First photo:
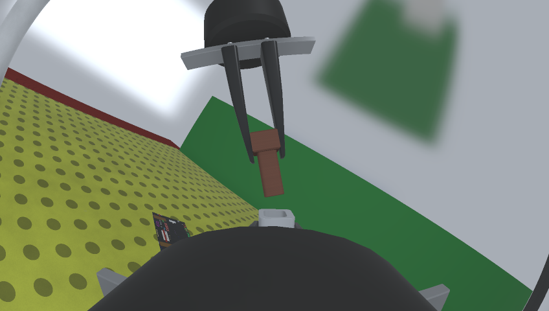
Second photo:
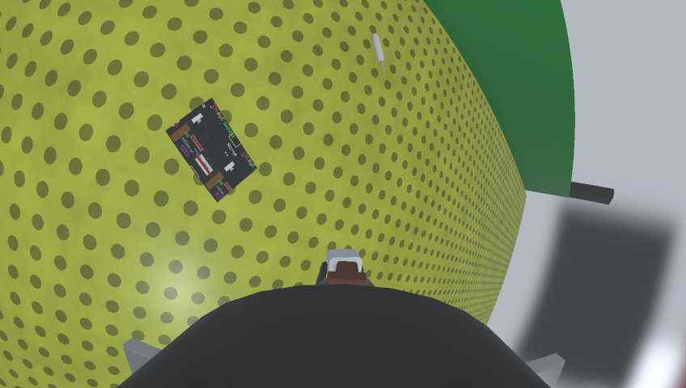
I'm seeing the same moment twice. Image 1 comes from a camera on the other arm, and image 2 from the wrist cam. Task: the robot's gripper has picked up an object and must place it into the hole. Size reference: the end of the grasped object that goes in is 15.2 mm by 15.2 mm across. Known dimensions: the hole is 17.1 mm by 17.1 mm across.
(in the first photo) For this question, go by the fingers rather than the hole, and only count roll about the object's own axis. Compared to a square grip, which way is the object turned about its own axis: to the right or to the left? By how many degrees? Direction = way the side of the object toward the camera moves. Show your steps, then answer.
Across its tip, its midline runs from [264, 197] to [283, 193]
Square in the fingers, that would run from [264, 197] to [283, 193]
So it's rolled about 0°
=> 0°

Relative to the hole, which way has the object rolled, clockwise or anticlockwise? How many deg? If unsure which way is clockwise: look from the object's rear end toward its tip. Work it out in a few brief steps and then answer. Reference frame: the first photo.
Across its tip, its midline runs from [264, 197] to [283, 193]
Matched to the hole, that would run from [264, 197] to [283, 193]
So it's rolled about 0°
=> 0°

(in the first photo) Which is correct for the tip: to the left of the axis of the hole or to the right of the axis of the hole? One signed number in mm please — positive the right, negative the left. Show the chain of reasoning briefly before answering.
Tip at [274, 195], hole at [274, 213]
Gap along the axis ≈ 12.6 mm
Pushed straight in, it lands at [273, 210]
Its miss has a component of 1.6 px to the left
Scale that way ≈ 1.29 px/mm
Offset = 1.6 / 1.29 = 1.2 mm
=> -1.2

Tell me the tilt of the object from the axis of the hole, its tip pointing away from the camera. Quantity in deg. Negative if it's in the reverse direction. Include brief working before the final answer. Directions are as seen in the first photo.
If it were straight, the object would be seen about 78° from end-on
It's seen about 87° from end-on
Its rear end leans 87 - 78 = 9° further from the camera, so its tip points nearer to the camera
=> -9

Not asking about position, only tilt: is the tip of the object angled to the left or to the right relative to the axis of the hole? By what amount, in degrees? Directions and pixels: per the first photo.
13° right

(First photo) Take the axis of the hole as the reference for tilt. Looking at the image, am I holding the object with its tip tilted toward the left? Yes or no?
No

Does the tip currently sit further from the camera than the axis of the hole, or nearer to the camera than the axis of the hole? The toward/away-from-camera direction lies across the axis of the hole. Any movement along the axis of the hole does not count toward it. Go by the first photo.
further

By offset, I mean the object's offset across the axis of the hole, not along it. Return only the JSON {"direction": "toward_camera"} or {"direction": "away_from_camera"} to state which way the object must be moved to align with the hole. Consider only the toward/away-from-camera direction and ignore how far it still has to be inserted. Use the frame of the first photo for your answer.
{"direction": "toward_camera"}
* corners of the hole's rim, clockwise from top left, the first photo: [263, 210], [284, 210], [287, 217], [264, 216]
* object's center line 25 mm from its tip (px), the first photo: [268, 164]
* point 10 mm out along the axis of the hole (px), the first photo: [275, 200]
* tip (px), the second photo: [347, 271]
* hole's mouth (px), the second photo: [344, 271]
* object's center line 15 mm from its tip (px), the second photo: [346, 277]
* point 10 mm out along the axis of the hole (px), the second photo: [346, 277]
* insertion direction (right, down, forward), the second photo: [-0.19, -0.19, 0.96]
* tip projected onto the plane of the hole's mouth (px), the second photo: [343, 263]
